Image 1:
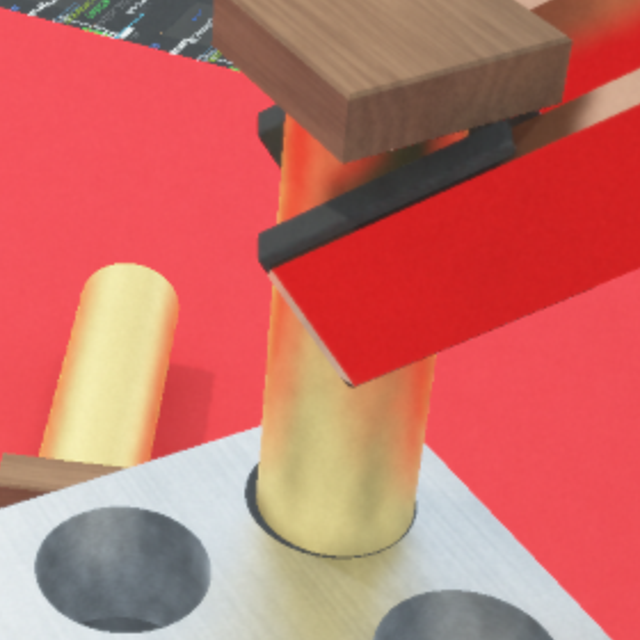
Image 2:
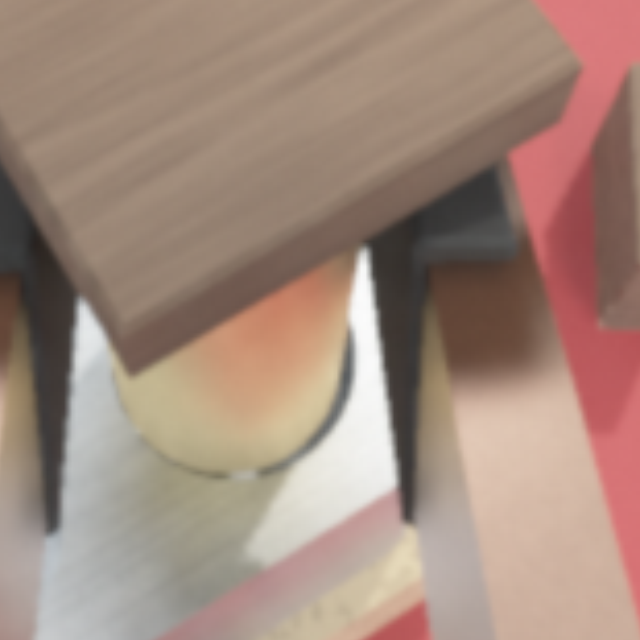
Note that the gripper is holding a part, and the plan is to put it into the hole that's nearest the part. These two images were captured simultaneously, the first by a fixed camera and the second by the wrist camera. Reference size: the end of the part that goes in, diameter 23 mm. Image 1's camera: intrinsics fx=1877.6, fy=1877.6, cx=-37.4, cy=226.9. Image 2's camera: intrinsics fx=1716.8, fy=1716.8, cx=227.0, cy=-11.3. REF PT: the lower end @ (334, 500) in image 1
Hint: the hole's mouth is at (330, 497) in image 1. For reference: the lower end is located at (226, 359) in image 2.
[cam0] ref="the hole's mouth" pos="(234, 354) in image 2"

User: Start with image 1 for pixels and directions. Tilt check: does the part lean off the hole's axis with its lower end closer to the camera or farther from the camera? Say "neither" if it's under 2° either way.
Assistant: neither
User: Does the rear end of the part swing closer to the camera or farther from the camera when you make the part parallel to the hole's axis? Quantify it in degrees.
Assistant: 0°
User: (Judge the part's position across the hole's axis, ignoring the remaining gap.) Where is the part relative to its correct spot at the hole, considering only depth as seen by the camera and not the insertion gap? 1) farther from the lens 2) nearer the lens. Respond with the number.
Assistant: 2
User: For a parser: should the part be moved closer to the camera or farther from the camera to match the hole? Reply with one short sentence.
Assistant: It should be moved farther from the camera.
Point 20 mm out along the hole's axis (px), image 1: (341, 394)
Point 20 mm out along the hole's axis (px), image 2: (234, 294)
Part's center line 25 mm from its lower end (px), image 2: (224, 283)
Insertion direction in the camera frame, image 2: [0.00, 0.46, 0.89]
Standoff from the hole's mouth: 0.02 cm
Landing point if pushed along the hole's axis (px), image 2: (226, 360)
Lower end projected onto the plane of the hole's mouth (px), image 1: (334, 501)
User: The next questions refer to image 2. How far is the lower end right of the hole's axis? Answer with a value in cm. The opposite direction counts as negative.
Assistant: -0.08
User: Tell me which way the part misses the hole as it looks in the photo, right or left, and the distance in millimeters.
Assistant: Left, 0.8 millimeters
